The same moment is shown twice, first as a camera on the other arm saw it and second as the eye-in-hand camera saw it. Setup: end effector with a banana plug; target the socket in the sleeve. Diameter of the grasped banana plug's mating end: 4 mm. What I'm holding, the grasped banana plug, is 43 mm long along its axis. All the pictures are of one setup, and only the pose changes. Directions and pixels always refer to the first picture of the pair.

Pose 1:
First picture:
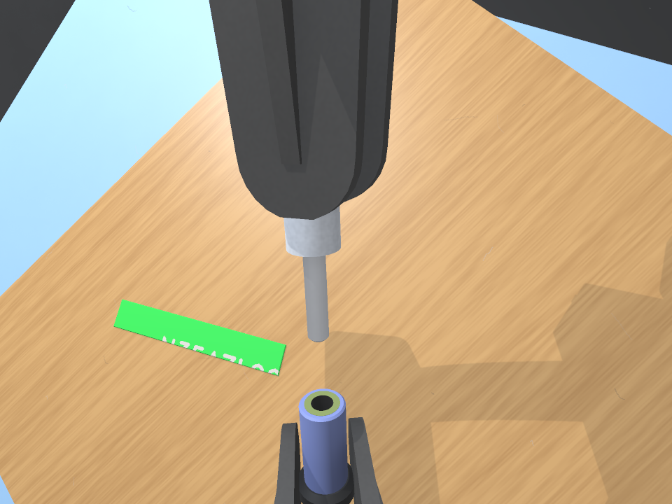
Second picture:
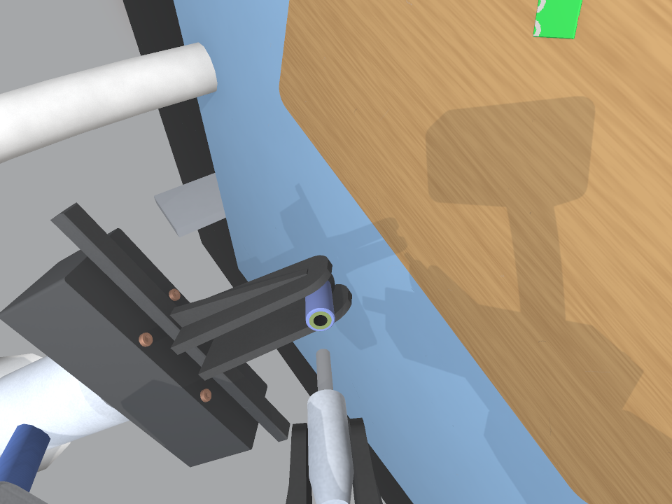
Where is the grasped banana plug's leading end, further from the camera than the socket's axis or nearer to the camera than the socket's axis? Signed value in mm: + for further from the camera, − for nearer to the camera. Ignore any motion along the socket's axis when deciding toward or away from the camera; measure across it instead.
0

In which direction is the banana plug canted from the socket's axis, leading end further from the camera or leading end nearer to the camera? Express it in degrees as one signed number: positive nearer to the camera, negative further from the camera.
0

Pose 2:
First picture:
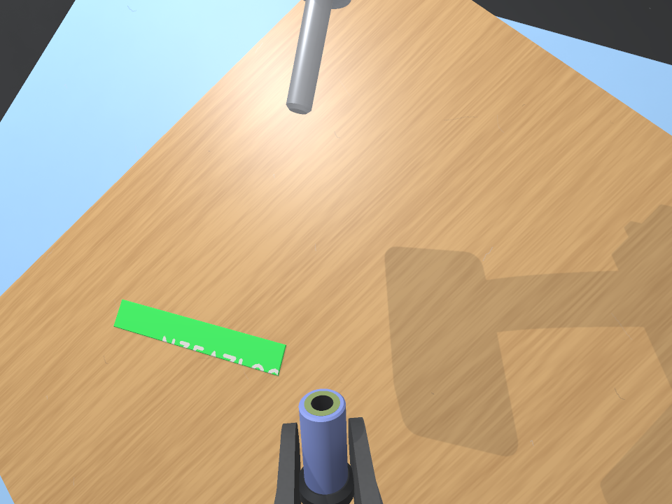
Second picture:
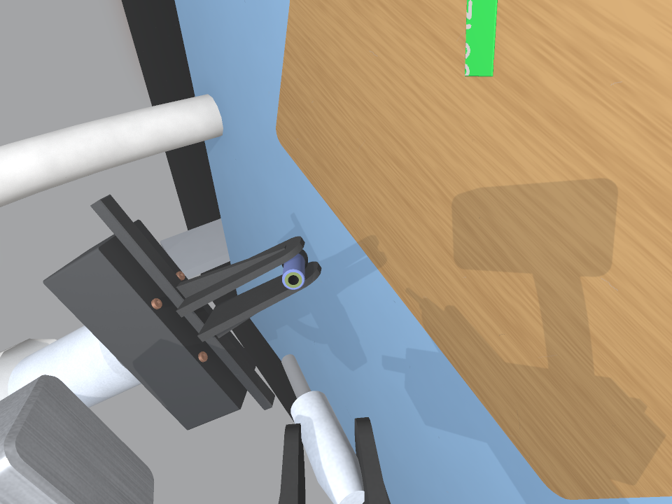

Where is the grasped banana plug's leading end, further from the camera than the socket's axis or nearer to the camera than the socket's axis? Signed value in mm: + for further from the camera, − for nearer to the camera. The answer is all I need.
1

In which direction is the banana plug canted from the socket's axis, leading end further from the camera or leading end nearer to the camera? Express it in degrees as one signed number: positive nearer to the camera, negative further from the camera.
14

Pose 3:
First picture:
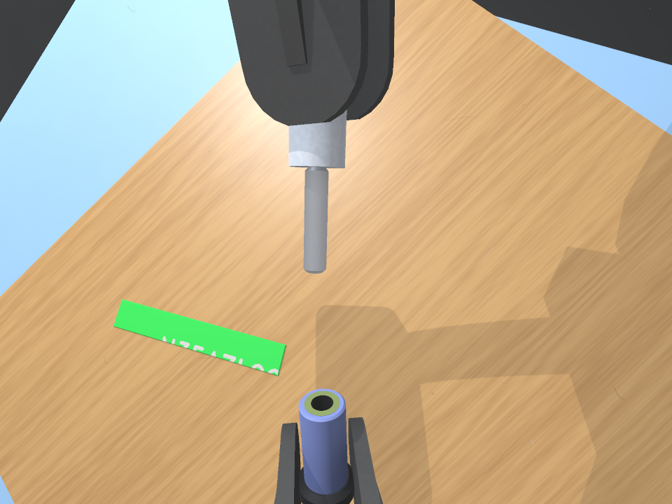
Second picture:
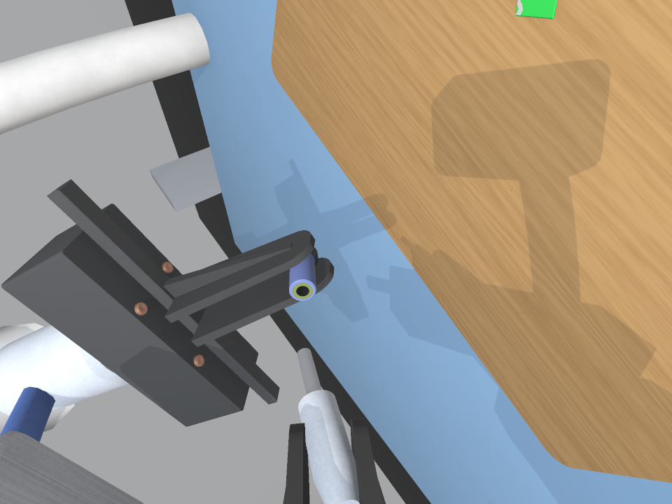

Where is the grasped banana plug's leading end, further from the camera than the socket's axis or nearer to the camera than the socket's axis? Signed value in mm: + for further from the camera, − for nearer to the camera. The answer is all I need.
0

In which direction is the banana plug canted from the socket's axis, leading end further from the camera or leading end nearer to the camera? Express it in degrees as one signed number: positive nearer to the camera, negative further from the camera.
9
